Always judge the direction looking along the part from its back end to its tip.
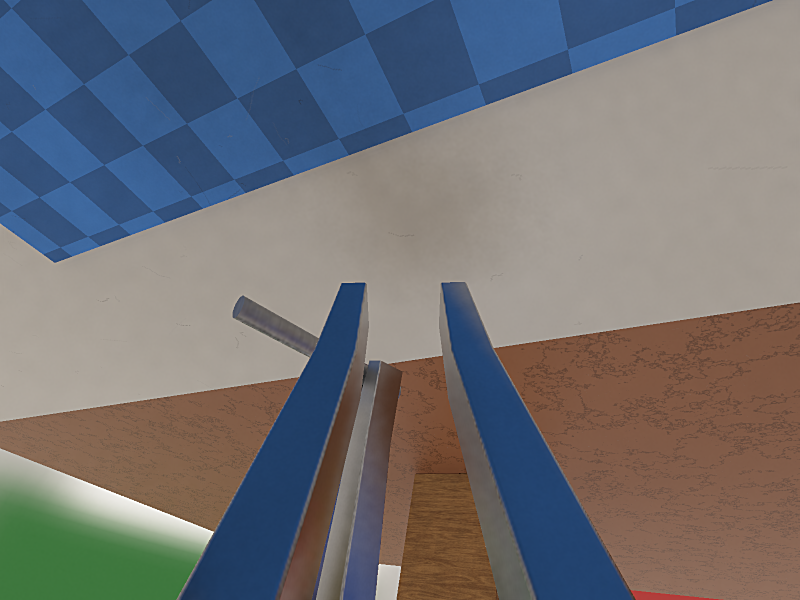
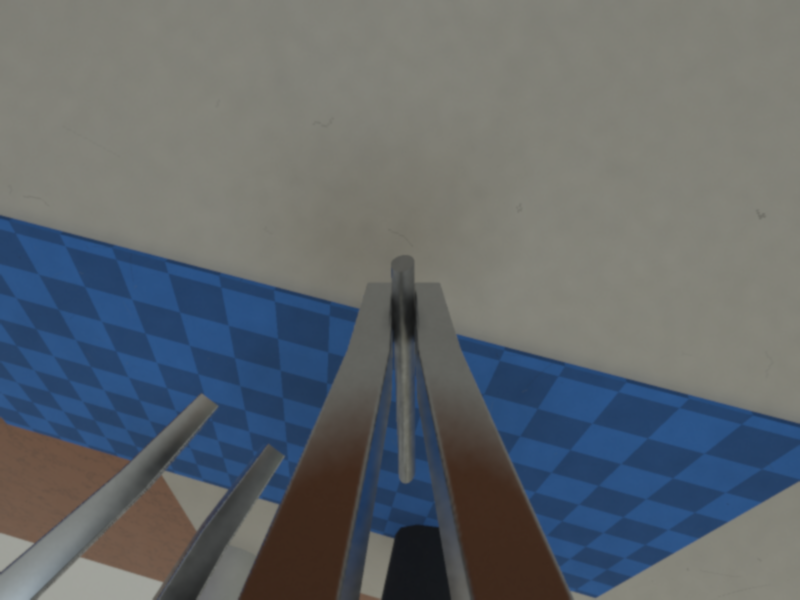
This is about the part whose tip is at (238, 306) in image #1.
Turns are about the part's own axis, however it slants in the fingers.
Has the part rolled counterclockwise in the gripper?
no
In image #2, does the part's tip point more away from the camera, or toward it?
away
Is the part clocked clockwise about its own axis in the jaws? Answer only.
yes
